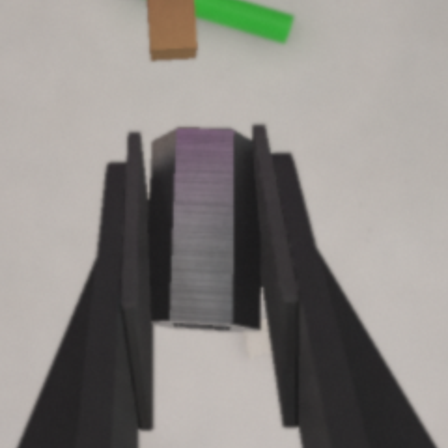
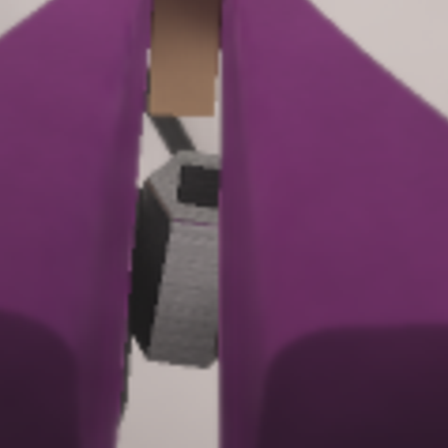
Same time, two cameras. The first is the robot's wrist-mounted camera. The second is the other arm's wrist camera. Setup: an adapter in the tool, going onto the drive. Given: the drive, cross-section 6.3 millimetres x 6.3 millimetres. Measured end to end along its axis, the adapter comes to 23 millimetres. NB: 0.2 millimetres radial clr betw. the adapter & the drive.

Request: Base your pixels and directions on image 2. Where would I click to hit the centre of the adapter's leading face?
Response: (210, 187)

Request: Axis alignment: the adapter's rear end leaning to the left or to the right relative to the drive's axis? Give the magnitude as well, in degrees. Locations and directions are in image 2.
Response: Left, 5.6 deg

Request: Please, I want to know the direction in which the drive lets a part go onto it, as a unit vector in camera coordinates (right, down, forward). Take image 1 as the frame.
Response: [-0.04, -0.97, 0.25]

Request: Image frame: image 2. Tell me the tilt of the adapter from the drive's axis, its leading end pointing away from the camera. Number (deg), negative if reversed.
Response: 8.5

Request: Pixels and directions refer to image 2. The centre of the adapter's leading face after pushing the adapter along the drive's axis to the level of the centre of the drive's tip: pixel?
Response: (216, 106)

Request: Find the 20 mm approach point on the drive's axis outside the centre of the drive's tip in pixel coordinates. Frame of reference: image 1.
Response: (183, 204)

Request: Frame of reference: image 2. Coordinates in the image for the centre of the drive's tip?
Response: (182, 93)

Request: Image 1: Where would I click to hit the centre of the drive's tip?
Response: (173, 54)

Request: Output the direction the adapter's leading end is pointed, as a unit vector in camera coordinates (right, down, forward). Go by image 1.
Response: [0.07, -0.92, 0.38]

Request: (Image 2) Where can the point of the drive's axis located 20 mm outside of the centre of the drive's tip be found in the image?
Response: (177, 220)

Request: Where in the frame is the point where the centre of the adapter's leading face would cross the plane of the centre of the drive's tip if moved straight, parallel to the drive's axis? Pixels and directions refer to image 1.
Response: (198, 50)

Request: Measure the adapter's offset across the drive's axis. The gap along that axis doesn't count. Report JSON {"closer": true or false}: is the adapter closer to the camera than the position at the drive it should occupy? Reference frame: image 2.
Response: {"closer": true}

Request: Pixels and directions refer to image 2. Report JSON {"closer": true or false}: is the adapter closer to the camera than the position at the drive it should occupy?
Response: {"closer": true}

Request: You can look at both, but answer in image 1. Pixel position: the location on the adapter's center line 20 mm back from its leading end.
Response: (202, 300)

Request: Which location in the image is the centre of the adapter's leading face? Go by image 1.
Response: (205, 140)

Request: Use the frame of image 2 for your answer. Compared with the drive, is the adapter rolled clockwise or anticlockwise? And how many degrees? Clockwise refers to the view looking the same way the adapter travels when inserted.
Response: Anticlockwise, 3.1 deg

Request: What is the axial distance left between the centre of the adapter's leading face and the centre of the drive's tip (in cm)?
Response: 1.2 cm

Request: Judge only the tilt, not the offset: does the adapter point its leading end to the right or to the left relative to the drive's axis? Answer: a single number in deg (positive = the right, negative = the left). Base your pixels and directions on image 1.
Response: 5.4

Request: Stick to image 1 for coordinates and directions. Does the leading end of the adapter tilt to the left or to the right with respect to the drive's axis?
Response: Right

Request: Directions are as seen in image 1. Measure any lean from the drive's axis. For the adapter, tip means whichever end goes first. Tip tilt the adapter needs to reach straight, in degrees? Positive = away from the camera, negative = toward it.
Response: -8.6°

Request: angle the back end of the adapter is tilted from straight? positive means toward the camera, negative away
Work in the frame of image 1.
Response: +8.6°
